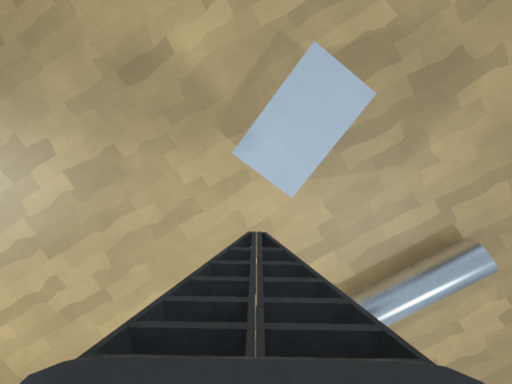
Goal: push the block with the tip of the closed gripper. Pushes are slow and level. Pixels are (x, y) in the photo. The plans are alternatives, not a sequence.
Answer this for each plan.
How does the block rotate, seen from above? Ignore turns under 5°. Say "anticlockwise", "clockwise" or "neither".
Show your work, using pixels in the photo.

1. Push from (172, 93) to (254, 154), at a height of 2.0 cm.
Center of mass: (297, 123)
Looking along the push, its line passes 3.1 cm right of the center of mass.
Pushing on the right turns it counterclockwise.
Answer: anticlockwise

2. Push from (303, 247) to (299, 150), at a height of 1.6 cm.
Center of mass: (297, 123)
The line of the push goes through the center of mass.
The fingertip meets that side 49° from head-on, so it slides along it, and the force ends up left of the center of mass.
That turns it clockwise.
Answer: clockwise

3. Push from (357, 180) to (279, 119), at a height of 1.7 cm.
Center of mass: (297, 123)
Looking along the push, its line passes 0.5 cm left of the center of mass.
Pushing on the left turns it clockwise.
Answer: clockwise

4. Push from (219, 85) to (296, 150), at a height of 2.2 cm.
Center of mass: (297, 123)
Looking along the push, its line passes 1.3 cm right of the center of mass.
Pushing on the right turns it counterclockwise.
Answer: anticlockwise

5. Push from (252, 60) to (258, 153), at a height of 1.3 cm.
Center of mass: (297, 123)
Looking along the push, its line passes 2.4 cm right of the center of mass.
Pushing on the right turns it counterclockwise.
Answer: anticlockwise
